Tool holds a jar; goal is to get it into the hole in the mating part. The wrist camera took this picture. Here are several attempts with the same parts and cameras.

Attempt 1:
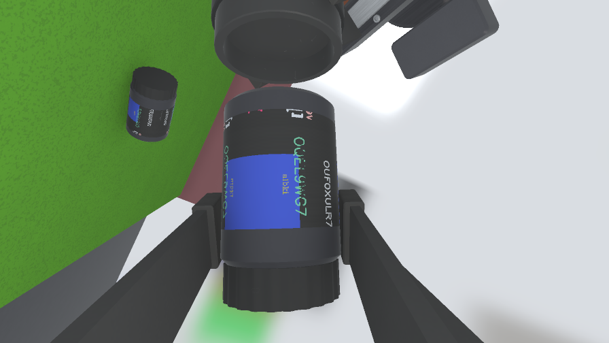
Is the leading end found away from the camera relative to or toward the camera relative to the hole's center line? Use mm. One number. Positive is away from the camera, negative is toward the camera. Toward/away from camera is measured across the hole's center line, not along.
0.0
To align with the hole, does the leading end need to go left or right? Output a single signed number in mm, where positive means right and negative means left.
0.0
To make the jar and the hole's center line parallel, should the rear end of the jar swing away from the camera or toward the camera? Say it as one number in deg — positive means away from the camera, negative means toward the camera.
0
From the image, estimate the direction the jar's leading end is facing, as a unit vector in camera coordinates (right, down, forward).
[-0.03, -0.98, 0.18]

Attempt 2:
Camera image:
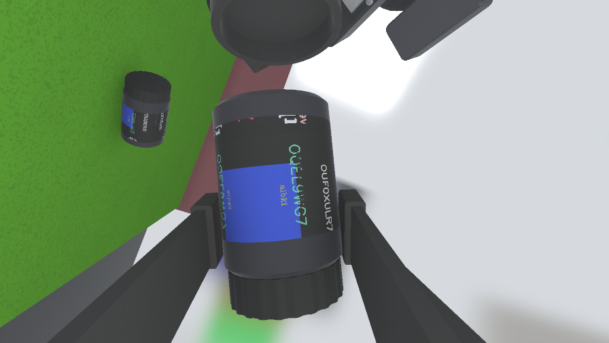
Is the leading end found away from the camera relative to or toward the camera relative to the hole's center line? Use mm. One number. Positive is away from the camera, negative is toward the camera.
-0.2
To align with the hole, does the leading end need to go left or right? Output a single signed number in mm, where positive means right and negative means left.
+5.3
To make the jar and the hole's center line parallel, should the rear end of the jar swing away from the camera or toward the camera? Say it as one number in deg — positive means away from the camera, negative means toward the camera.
-9
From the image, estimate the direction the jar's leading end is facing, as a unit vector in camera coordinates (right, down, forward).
[-0.09, -0.99, 0.04]

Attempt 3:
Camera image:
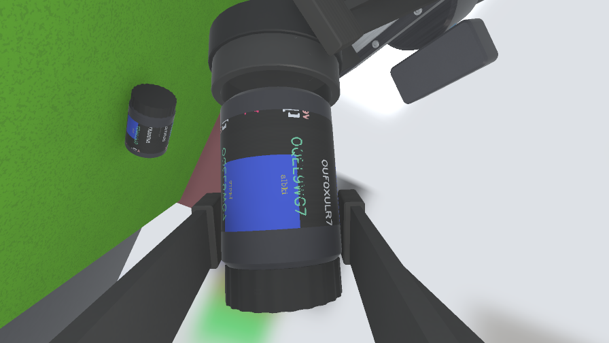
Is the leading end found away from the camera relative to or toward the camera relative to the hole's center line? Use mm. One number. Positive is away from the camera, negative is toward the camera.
-3.1
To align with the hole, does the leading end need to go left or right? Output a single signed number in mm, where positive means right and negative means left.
+0.3
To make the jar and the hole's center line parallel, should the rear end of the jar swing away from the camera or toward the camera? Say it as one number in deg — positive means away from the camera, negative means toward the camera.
0
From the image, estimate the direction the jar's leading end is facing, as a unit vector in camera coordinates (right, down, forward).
[-0.06, -0.98, 0.17]

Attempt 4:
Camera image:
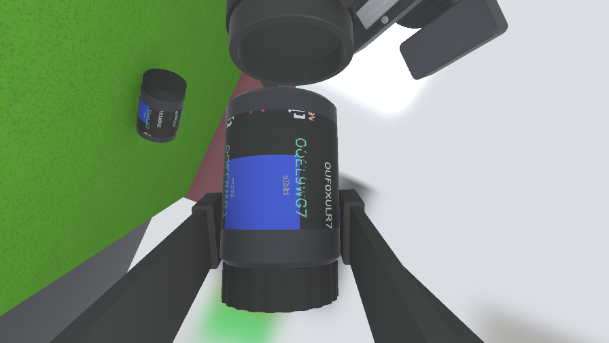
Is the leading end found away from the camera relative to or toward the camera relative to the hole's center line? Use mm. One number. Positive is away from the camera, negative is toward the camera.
-2.7
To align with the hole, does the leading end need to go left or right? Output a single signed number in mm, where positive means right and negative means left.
+4.3
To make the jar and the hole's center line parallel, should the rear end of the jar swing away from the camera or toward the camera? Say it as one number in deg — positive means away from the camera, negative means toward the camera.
-1
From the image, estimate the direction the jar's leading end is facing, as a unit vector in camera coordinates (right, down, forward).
[-0.01, -0.99, 0.17]
